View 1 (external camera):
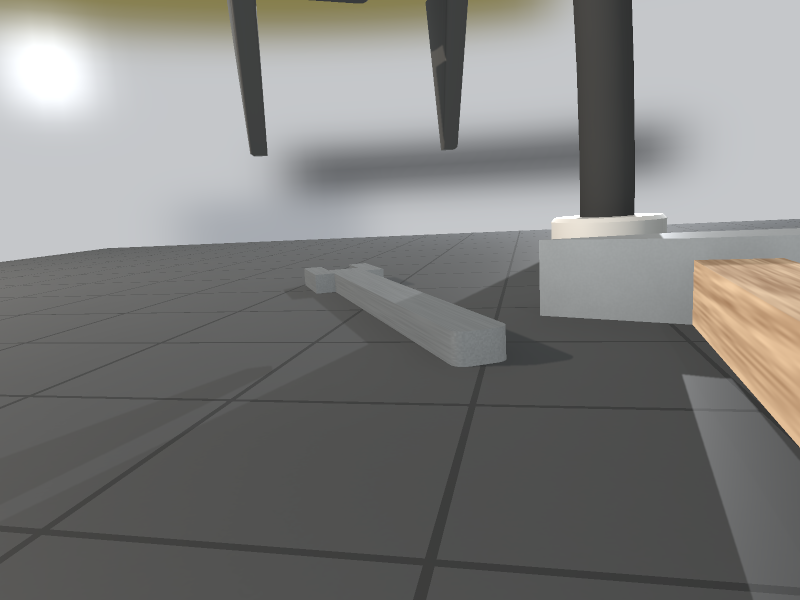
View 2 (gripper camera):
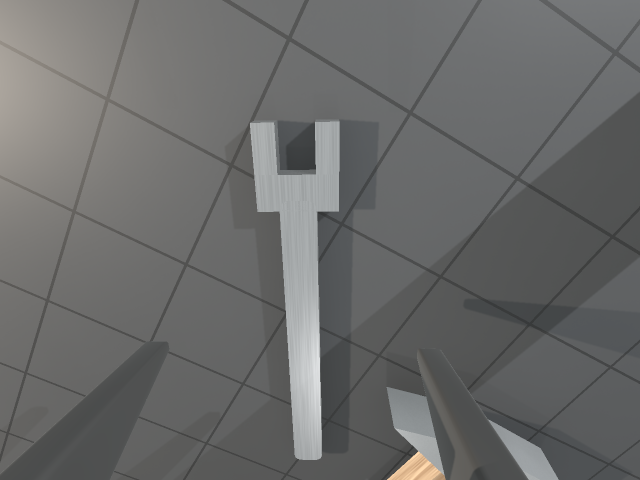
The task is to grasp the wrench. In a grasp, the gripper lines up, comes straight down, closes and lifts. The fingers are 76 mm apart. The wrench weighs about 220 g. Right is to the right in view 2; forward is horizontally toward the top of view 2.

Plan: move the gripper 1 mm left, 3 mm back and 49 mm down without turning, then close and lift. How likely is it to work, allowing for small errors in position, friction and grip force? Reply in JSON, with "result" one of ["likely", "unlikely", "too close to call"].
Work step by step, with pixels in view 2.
Open fingertips: (214, 277) and (390, 281)
Their height above the table: 13 mm
Way in: clear.
Between the pads: nothing. They close 4 mm short of it.
Answer: {"result": "unlikely"}

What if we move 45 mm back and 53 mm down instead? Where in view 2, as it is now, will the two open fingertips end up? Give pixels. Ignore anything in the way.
(227, 349) and (383, 353)

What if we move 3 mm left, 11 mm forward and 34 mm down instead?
(192, 263) and (392, 268)

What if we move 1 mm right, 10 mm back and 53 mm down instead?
(222, 286) and (391, 290)

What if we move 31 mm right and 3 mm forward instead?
(269, 339) and (523, 345)
